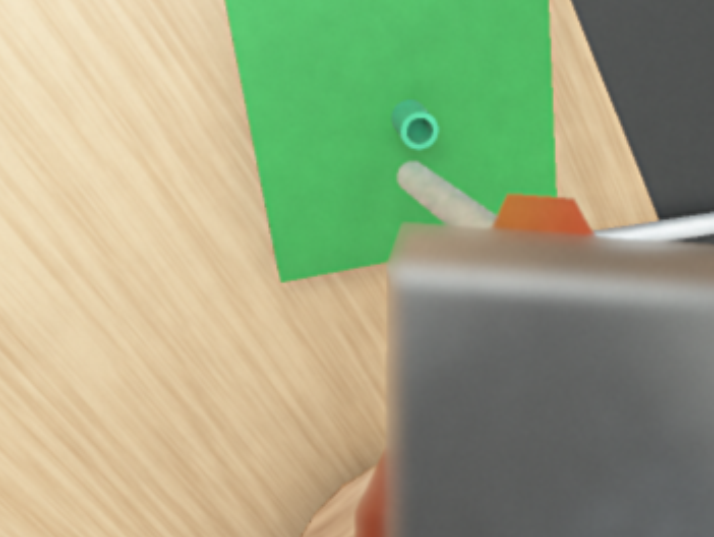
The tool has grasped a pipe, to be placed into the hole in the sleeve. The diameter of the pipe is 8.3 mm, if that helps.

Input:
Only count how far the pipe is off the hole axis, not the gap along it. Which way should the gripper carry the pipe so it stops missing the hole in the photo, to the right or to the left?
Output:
It should carry it to the right.

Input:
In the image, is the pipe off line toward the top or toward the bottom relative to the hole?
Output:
Toward the top

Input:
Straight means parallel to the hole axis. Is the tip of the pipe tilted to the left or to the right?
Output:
The tip is tilted to the left.

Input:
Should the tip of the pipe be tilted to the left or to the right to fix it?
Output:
The tip should be tilted to the right.

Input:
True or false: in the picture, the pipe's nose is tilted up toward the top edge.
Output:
False

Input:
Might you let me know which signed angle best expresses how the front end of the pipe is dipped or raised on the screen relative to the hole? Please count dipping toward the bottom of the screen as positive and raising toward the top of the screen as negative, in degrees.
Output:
+8.7°

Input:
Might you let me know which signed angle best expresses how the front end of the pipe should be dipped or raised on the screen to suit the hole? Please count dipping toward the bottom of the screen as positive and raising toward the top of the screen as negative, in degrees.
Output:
-8.7°
